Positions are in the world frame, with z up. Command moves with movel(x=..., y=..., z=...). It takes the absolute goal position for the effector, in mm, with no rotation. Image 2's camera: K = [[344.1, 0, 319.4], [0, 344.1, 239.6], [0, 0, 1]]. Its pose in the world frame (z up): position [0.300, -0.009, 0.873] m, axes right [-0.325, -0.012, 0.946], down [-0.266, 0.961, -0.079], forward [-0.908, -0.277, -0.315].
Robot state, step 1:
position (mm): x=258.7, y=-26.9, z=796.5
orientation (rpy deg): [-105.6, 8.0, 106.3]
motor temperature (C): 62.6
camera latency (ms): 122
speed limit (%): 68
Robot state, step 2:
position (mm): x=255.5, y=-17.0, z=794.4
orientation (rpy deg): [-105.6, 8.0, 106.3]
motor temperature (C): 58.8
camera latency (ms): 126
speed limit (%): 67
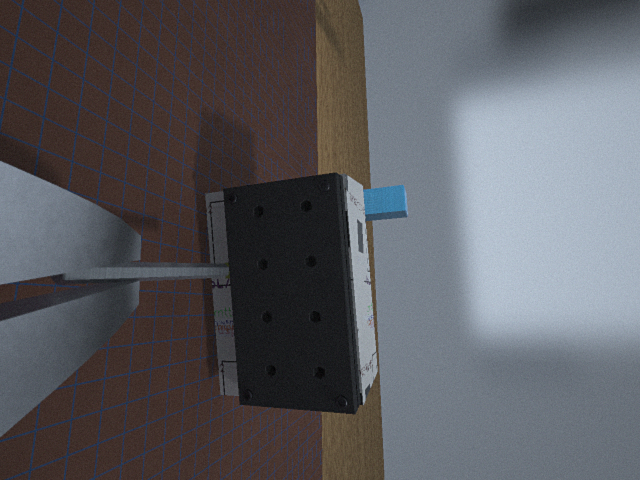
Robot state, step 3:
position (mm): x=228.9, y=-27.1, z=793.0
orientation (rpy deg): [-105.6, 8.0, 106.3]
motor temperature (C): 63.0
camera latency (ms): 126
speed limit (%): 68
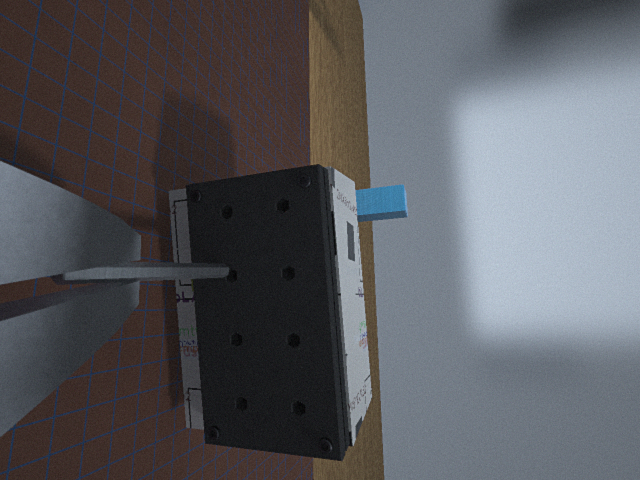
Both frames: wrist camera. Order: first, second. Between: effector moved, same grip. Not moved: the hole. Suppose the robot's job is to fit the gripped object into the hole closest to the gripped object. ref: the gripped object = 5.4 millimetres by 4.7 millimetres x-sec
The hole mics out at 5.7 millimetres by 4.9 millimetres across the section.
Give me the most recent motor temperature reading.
63.0 C
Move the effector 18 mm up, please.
movel(x=228.9, y=-27.1, z=811.0)
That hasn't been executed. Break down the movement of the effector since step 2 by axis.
x=-26.6, y=-10.1, z=-1.4
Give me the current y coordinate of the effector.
-27.1 mm
